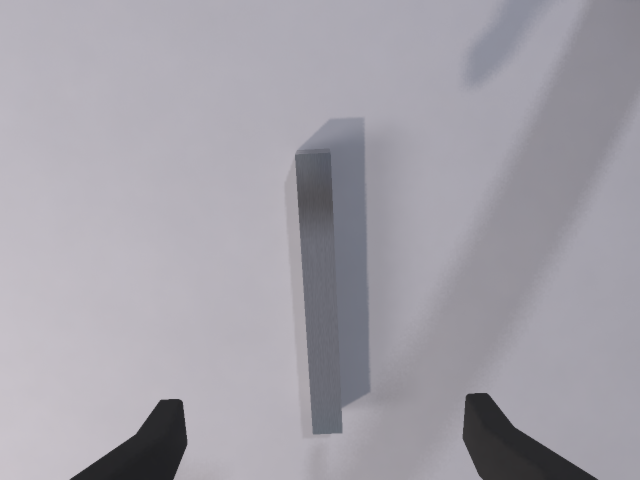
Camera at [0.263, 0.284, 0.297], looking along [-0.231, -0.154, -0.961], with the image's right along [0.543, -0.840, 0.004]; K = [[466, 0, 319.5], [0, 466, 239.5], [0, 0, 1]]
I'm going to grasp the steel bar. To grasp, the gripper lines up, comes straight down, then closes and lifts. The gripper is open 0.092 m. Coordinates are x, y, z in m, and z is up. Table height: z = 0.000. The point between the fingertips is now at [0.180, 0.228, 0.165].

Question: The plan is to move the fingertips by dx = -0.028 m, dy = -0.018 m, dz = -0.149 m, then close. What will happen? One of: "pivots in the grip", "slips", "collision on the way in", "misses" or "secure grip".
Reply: secure grip

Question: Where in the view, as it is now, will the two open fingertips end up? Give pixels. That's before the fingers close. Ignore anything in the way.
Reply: [250, 317] and [390, 314]

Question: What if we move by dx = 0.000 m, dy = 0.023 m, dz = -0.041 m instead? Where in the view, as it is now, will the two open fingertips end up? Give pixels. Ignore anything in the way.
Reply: [162, 330] and [388, 326]

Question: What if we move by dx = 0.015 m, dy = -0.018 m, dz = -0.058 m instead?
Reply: [272, 334] and [477, 330]

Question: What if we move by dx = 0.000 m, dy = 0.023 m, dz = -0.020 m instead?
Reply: [145, 358] and [398, 353]

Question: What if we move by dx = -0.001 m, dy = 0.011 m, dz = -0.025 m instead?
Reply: [176, 367] and [418, 362]

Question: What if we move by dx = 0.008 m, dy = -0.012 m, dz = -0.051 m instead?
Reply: [251, 345] and [462, 341]

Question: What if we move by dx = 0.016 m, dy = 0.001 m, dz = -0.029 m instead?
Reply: [223, 341] and [464, 337]

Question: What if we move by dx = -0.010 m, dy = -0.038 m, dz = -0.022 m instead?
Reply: [274, 448] and [508, 444]

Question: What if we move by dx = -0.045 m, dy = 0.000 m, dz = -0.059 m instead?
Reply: [174, 409] and [368, 405]
